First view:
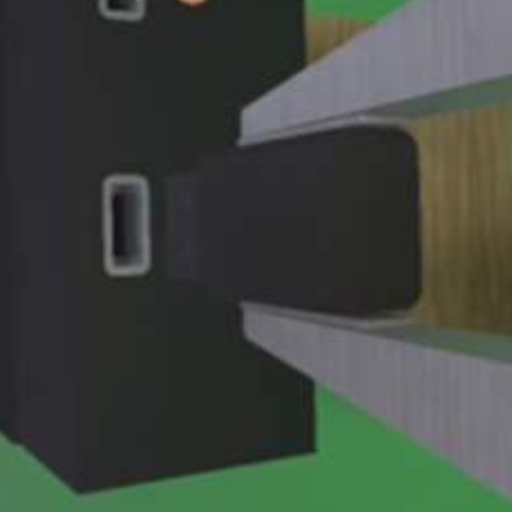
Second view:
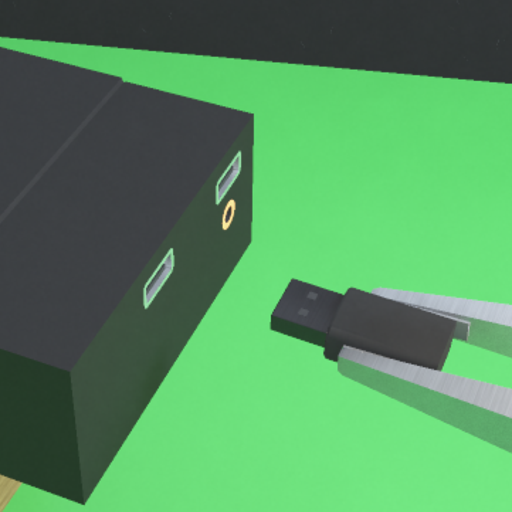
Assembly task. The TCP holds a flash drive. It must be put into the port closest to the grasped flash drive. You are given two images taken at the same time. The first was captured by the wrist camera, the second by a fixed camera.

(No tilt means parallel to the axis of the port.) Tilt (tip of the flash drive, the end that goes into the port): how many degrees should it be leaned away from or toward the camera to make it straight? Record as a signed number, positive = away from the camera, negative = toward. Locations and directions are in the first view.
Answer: 3°

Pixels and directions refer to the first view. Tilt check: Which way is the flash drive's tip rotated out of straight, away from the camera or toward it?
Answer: The tip is rotated 3° toward the camera.

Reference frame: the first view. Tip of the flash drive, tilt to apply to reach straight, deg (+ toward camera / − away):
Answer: -3°

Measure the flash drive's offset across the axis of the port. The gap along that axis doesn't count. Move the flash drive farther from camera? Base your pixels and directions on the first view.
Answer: Yes
